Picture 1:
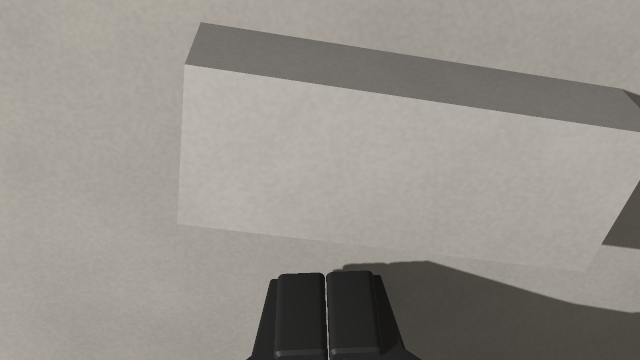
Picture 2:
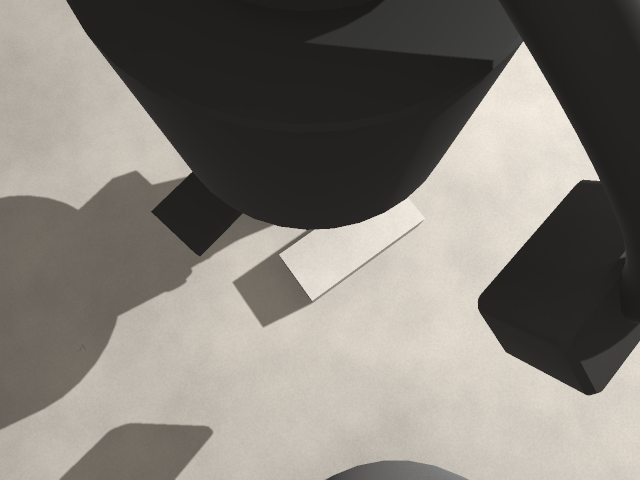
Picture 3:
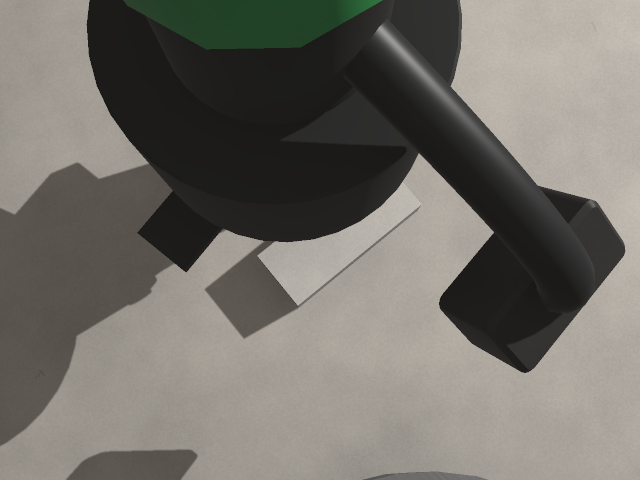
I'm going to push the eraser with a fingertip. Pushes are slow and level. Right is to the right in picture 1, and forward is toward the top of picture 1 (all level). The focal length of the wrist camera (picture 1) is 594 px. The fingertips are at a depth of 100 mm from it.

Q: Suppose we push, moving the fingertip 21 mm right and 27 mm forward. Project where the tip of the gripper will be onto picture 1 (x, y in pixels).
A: [474, 182]

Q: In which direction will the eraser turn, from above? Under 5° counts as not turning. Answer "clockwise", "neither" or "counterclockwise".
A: counterclockwise

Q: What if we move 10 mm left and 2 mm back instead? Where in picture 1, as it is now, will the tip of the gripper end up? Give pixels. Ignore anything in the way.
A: [270, 325]

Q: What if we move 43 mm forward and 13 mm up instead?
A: [333, 142]
